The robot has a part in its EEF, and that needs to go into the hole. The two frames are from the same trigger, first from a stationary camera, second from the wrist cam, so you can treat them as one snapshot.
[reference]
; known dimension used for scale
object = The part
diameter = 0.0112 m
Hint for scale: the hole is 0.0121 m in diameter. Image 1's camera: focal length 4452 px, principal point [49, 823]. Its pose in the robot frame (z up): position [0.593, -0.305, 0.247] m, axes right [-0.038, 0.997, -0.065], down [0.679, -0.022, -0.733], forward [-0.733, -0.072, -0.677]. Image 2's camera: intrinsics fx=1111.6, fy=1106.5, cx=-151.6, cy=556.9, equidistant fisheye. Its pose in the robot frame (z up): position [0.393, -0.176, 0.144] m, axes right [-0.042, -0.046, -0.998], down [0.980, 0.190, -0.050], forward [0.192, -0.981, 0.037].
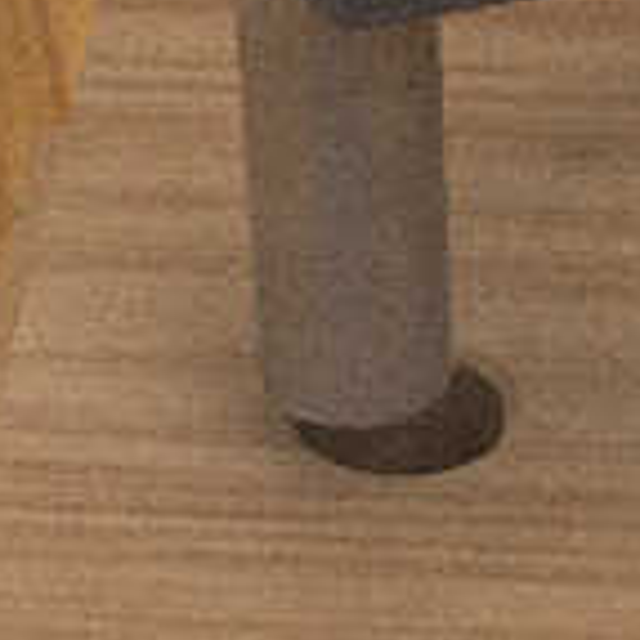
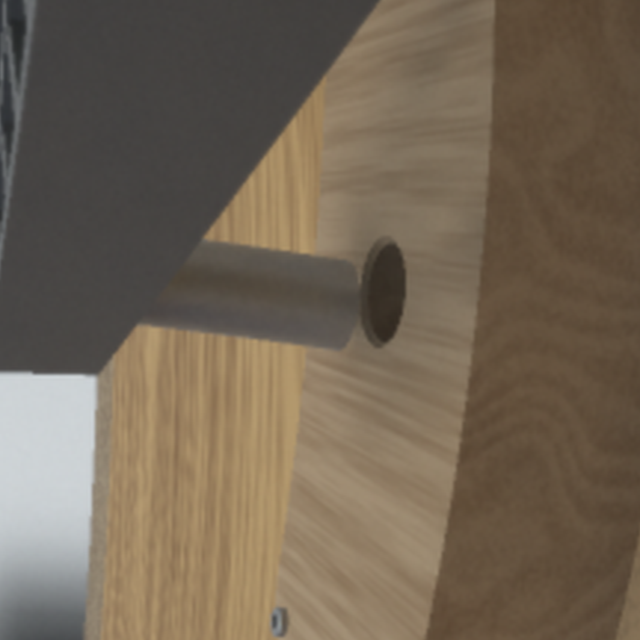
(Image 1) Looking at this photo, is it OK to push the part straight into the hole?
No. Move the part 2.7 mm to the right and 2.1 mm away from the viewer. Then guide it straight in.
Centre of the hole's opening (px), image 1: [403, 404]
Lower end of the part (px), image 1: [356, 371]
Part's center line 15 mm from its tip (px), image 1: [344, 151]
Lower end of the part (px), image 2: [342, 305]
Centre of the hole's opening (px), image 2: [381, 291]
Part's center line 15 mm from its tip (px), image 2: [226, 289]
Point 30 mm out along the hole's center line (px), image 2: [145, 266]
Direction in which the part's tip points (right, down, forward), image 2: [0.99, 0.09, -0.06]
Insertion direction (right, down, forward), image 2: [1.00, 0.05, -0.04]
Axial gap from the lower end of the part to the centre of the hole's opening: 4.1 mm
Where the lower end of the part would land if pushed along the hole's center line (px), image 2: [372, 309]
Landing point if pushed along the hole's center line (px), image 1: [358, 427]
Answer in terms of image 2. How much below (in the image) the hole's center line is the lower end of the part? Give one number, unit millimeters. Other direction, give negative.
2.3
